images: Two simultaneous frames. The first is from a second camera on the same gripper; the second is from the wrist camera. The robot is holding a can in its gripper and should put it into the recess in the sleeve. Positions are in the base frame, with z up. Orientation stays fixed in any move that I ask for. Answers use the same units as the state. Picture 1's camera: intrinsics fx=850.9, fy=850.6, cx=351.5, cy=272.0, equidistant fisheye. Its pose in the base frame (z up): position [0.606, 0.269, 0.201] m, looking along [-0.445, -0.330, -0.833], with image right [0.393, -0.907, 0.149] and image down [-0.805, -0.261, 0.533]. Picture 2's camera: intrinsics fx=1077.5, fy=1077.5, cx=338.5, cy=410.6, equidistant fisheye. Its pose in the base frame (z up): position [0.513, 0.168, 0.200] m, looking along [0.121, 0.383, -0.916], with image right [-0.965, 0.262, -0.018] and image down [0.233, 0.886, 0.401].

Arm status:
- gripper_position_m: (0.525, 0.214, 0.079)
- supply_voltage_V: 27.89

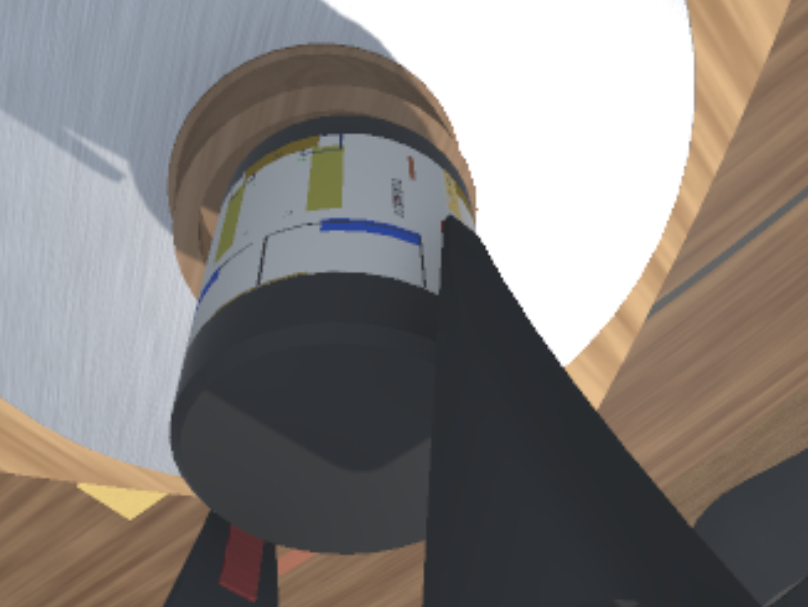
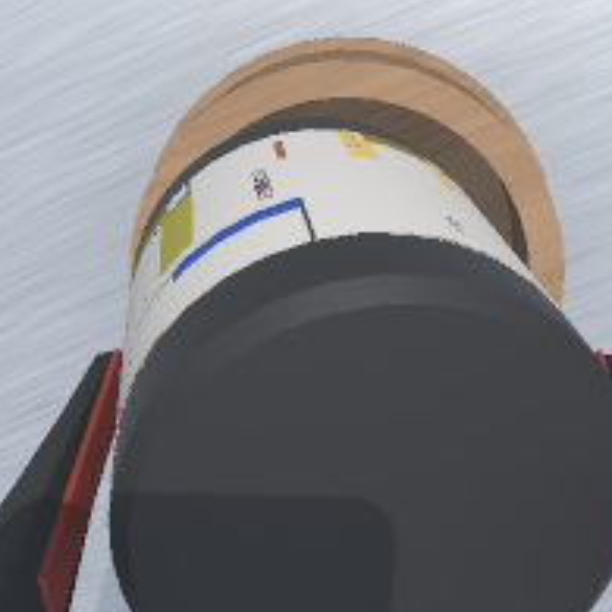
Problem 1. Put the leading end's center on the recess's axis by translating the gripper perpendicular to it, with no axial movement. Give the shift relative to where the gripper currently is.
(-0.005, 0.002, 0.000)
